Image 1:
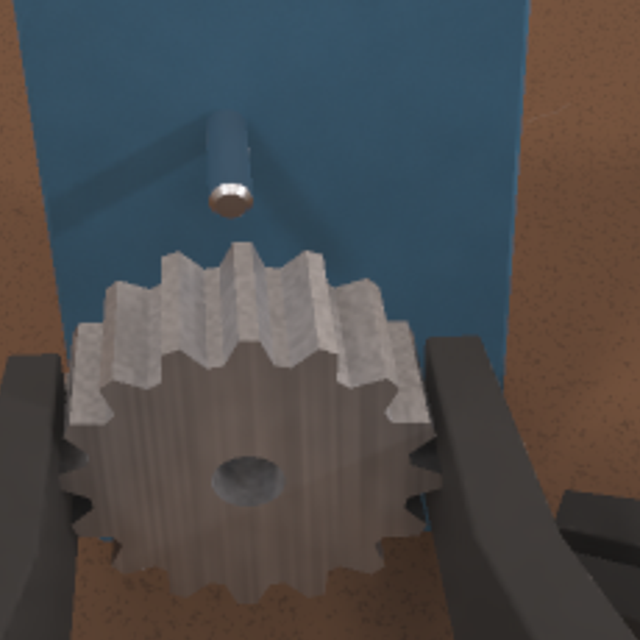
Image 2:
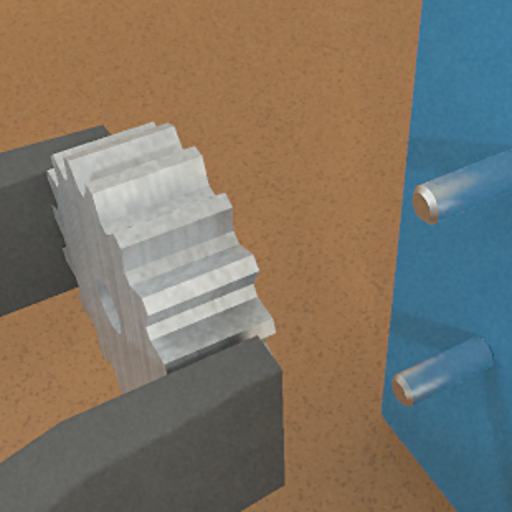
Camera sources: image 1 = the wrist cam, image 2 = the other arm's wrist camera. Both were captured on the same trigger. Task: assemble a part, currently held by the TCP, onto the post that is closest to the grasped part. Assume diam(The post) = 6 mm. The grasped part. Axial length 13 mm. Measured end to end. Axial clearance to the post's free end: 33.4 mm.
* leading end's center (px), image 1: (241, 378)
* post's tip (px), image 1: (231, 205)
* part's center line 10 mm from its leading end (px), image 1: (246, 456)
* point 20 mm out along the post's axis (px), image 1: (238, 317)
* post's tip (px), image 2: (421, 207)
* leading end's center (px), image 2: (205, 267)
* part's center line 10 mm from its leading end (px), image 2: (131, 296)
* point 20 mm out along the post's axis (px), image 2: (297, 256)
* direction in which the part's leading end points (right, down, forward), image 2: [0.87, -0.35, 0.35]
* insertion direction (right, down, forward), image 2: [0.87, -0.35, 0.35]
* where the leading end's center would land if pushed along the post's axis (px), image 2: (424, 181)
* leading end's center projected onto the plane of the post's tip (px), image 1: (229, 178)
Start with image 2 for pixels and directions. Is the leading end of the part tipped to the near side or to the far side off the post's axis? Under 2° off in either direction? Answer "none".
none
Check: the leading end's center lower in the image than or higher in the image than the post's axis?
higher
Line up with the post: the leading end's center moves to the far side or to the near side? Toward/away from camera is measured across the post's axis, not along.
far side
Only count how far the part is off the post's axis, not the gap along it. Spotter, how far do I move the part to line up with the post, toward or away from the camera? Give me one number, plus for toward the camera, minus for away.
-3.4 mm
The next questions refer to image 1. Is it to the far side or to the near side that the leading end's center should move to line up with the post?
far side
